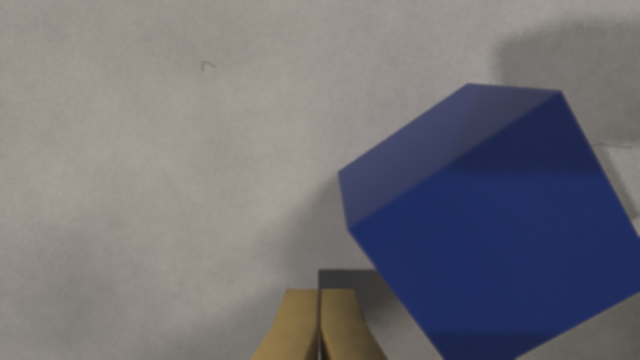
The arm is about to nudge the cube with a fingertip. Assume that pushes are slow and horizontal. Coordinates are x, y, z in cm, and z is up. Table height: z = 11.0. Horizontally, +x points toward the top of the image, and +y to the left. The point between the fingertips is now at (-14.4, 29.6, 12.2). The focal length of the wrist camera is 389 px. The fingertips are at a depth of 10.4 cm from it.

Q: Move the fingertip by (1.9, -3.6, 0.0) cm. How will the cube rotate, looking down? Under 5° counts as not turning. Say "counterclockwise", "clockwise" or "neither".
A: counterclockwise
